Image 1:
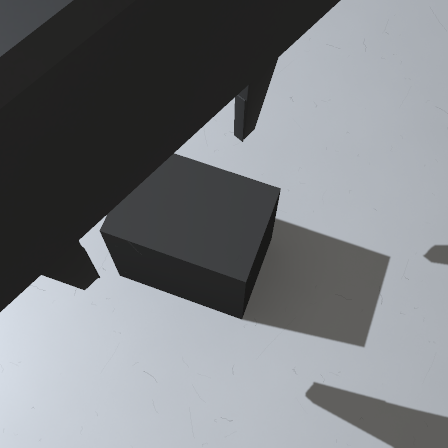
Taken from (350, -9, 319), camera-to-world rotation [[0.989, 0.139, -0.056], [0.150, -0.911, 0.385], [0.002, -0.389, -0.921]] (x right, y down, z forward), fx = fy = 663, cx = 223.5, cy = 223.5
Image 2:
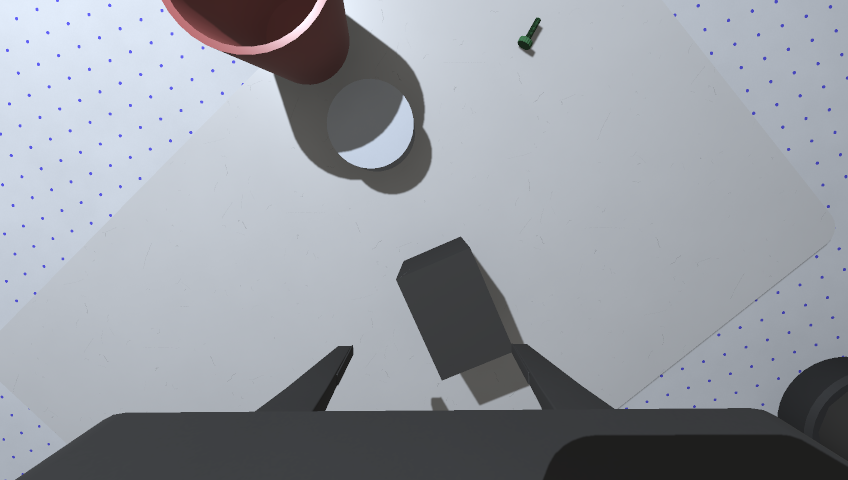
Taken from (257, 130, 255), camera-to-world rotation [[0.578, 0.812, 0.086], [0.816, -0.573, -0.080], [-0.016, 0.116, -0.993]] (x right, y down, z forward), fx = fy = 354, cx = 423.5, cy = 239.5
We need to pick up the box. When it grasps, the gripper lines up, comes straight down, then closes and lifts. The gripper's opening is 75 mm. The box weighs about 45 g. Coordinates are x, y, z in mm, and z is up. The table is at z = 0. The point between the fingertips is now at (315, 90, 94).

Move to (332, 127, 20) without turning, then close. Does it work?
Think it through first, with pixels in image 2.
Open fingertips: (434, 293) and (545, 291)
Their height above the table: 20 mm
Way in: a finger hits the box at (435, 315).
Answer: No.

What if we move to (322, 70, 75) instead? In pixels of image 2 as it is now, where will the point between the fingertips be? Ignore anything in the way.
(409, 363)

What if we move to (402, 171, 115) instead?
(710, 426)

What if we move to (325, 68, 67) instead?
(409, 363)

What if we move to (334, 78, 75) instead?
(433, 372)
